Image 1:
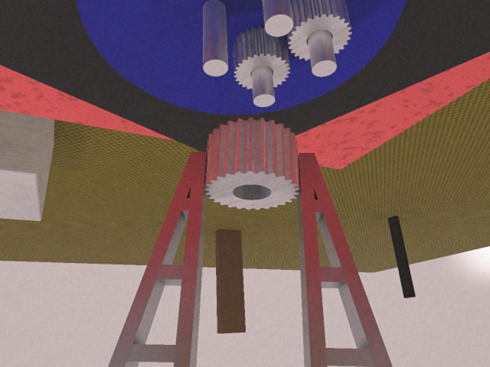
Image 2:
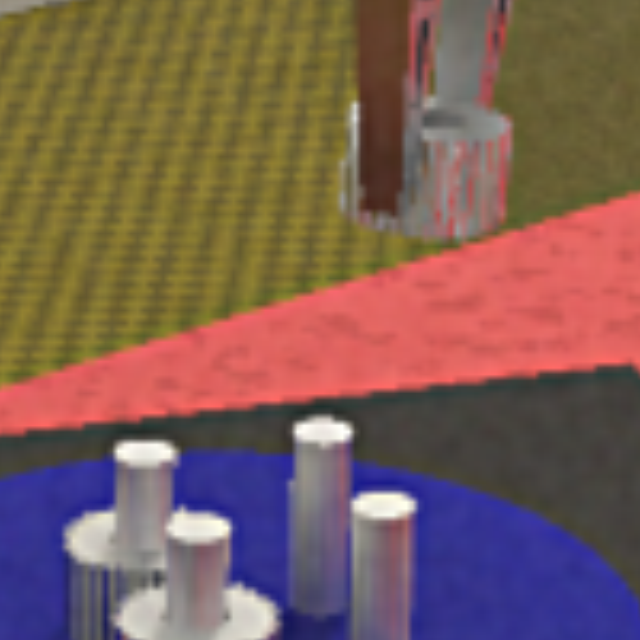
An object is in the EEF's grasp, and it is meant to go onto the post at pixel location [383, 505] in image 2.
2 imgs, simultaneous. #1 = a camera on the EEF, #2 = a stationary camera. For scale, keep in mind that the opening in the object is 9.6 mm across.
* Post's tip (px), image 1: (279, 25)
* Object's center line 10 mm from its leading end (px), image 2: (428, 146)
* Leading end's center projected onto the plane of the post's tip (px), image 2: (413, 478)
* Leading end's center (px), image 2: (421, 214)
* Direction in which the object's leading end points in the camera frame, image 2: [-0.10, 0.97, 0.21]
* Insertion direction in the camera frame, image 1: [-0.05, -0.92, 0.38]
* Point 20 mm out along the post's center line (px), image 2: (387, 374)

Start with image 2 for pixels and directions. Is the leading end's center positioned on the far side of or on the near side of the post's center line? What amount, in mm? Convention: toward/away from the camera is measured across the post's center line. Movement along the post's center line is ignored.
9.6 mm to the far side
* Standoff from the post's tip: 40.6 mm
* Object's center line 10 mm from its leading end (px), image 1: (252, 177)
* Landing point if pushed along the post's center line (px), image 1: (244, 26)
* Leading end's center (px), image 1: (252, 143)

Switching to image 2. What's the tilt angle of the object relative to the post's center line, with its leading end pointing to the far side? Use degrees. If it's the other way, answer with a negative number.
-3
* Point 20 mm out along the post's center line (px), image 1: (284, 79)
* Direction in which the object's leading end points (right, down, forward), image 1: [0.02, -0.91, 0.42]
